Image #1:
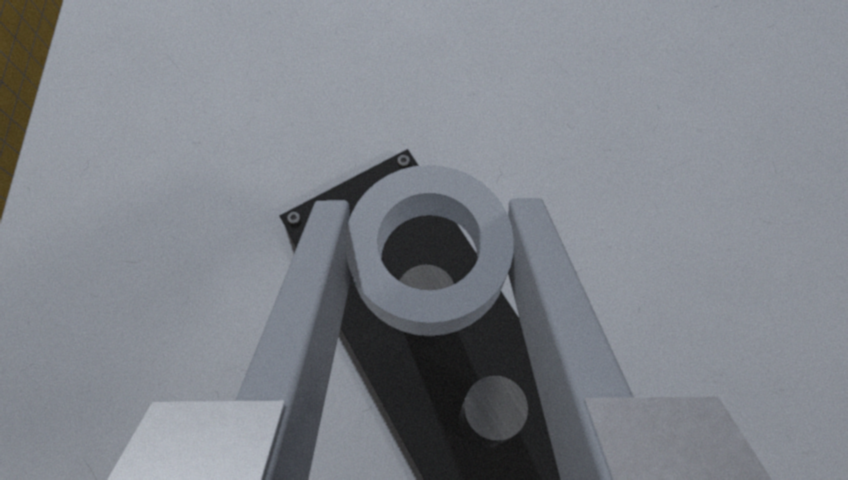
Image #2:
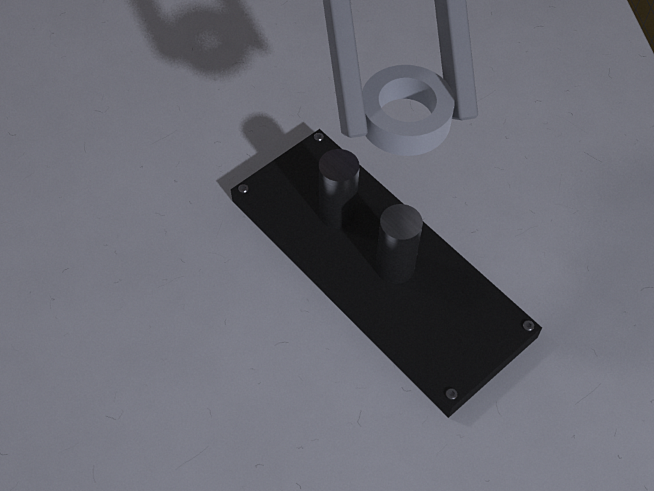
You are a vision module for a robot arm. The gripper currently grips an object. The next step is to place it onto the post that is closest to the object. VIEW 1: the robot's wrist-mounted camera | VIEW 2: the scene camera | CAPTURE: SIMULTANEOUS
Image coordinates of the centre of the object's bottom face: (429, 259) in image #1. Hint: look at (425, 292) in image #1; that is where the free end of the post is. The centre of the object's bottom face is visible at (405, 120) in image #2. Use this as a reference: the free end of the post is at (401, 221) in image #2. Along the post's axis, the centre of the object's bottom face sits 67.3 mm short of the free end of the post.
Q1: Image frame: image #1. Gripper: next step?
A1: Move the object 1.09 cm to the far side. Then guide it straight on.
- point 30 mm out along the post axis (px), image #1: (425, 266)
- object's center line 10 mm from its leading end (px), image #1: (429, 245)
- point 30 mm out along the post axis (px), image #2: (406, 187)
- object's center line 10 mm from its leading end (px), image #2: (406, 105)
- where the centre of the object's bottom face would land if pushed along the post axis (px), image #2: (394, 204)
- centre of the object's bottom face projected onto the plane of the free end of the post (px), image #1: (429, 321)
